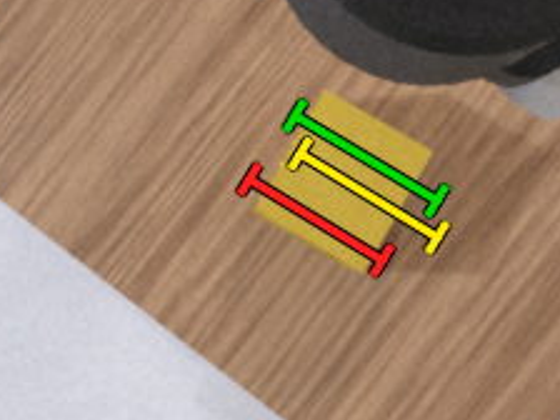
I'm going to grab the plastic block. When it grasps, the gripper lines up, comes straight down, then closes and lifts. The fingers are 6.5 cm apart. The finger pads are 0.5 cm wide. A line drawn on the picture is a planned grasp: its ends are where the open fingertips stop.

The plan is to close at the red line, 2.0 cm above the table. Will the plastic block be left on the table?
No.
